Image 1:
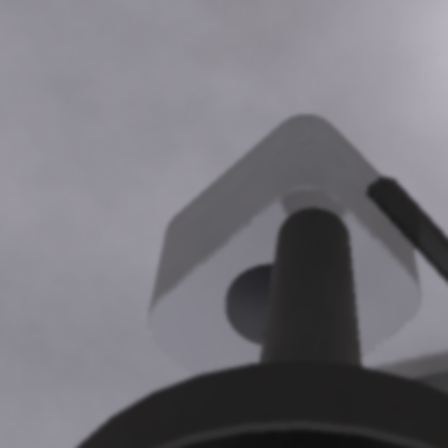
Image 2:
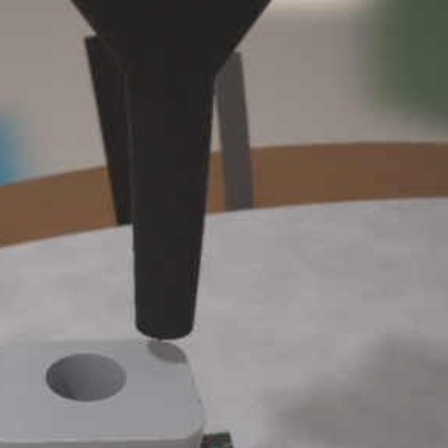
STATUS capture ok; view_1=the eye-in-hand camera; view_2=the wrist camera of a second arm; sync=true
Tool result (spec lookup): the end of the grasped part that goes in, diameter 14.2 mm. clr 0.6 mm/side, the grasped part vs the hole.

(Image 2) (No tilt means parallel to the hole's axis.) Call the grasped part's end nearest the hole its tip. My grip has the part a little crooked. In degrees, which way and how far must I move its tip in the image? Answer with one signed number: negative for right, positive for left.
2°

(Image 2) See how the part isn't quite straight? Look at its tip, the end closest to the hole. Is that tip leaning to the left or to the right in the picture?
Right

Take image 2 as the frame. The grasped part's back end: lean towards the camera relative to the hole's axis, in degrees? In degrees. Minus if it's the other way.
1

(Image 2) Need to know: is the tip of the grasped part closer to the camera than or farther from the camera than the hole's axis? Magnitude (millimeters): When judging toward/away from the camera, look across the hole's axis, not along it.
Farther, 8.4 mm
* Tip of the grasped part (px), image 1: (313, 240)
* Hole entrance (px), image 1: (271, 305)
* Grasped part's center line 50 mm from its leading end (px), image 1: (309, 424)
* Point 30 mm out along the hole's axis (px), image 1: (267, 401)
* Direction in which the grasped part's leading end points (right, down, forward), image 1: [0.10, -0.43, 0.90]
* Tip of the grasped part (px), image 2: (164, 324)
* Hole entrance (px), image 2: (86, 376)
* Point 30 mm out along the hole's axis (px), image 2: (86, 225)
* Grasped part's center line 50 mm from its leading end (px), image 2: (170, 56)
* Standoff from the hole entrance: 7.4 mm
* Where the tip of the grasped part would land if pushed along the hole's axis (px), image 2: (161, 355)
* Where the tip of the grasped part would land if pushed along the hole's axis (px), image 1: (313, 220)

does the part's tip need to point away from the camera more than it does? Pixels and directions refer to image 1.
yes

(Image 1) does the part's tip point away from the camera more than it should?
no
